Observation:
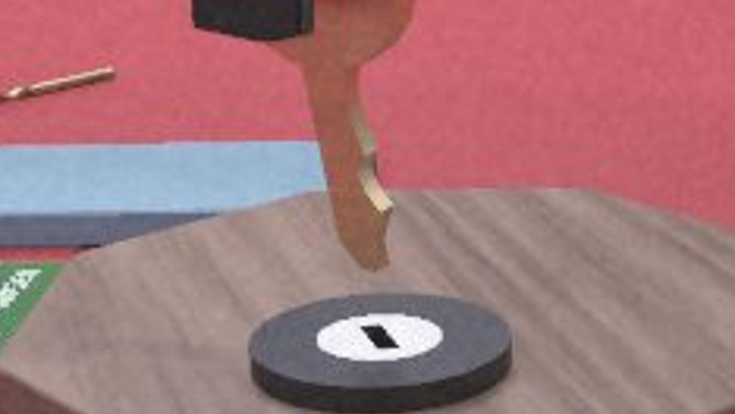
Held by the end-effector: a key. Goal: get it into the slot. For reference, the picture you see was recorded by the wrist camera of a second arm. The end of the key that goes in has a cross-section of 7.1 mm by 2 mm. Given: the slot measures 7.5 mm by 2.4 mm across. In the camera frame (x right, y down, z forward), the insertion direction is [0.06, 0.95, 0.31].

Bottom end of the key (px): [375, 267]
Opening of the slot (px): [379, 337]
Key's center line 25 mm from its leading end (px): [327, 35]
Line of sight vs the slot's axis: 69°
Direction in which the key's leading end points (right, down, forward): [0.21, 0.91, 0.35]
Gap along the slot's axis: 8.9 mm
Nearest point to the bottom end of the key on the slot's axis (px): [375, 257]
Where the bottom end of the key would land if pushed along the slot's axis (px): [379, 348]
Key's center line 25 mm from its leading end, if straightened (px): [363, 27]
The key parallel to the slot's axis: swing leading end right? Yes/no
No
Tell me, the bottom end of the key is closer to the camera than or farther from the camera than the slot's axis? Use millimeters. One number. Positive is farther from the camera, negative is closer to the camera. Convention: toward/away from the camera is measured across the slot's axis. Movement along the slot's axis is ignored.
-3.2
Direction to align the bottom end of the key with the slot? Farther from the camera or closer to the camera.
Farther
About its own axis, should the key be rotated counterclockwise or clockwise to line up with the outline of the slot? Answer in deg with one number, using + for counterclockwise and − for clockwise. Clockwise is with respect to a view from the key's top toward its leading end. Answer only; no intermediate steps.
-31
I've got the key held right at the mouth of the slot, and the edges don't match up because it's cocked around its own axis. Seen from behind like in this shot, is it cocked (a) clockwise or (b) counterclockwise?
b
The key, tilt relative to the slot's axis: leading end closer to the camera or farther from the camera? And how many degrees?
Farther, 3°
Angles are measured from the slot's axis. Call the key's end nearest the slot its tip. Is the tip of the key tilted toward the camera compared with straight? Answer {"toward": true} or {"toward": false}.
{"toward": false}
